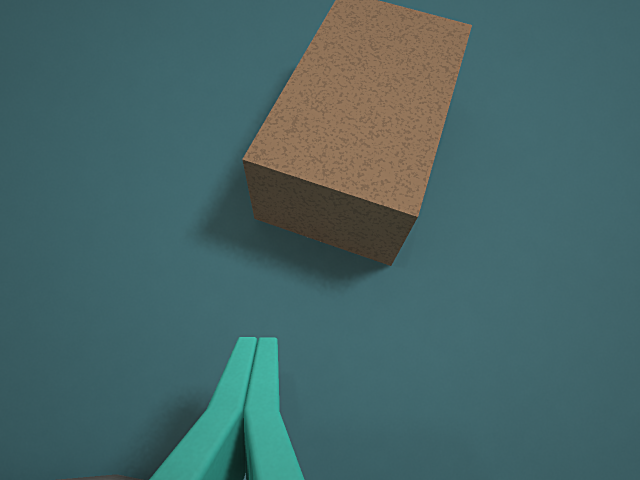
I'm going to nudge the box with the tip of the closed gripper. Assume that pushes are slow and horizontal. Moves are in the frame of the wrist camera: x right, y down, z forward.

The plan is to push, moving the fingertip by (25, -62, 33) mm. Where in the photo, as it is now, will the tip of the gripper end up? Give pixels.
(351, 142)

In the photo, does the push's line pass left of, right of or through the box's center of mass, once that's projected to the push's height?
Through it

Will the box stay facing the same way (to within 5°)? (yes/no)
yes

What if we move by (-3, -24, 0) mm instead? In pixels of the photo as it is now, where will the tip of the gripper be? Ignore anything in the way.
(244, 267)

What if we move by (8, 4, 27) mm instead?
(298, 351)

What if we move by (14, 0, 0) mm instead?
(318, 369)
